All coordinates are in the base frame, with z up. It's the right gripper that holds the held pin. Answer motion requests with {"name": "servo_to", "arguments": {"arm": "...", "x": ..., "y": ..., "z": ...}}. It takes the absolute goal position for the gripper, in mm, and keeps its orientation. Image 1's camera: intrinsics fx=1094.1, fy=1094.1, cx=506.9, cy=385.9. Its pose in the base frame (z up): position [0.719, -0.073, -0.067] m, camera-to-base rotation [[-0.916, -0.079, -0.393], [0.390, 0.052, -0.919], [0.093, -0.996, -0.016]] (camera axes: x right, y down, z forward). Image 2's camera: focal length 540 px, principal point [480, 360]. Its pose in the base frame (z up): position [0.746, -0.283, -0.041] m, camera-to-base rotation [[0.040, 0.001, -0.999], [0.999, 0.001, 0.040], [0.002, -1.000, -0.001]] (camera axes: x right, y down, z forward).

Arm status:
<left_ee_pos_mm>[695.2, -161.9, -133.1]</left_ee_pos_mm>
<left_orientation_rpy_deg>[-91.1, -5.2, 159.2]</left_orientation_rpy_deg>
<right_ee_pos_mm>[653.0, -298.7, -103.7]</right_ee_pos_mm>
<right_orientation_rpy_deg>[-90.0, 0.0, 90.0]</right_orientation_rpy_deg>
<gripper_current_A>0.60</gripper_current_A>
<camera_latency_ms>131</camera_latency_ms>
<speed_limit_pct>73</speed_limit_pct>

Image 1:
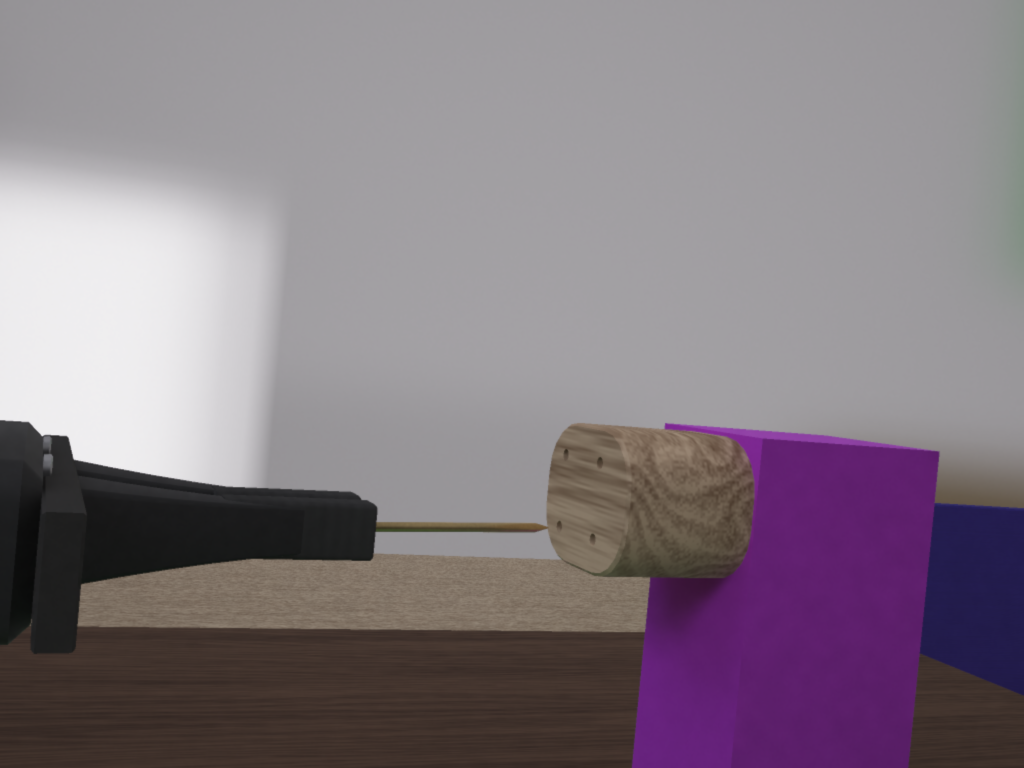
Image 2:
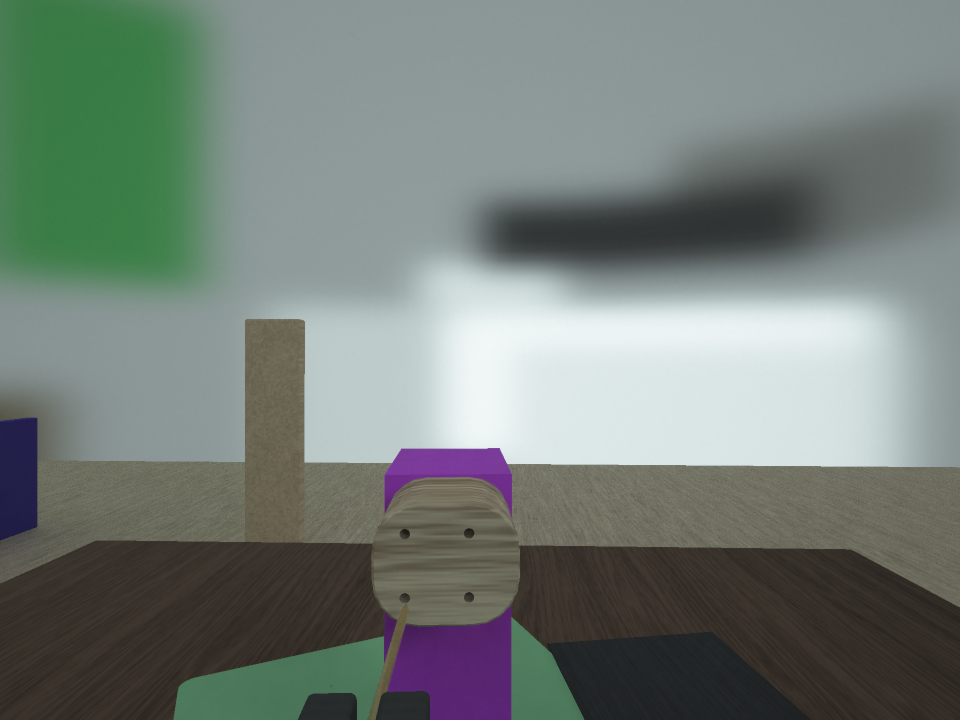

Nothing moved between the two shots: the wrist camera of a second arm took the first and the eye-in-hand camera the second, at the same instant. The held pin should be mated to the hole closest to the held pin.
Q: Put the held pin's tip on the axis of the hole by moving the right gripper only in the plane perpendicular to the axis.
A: {"name": "servo_to", "arguments": {"arm": "right", "x": 653.0, "y": -299.5, "z": -103.5}}
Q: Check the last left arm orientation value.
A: [-91.1, -5.2, 159.2]
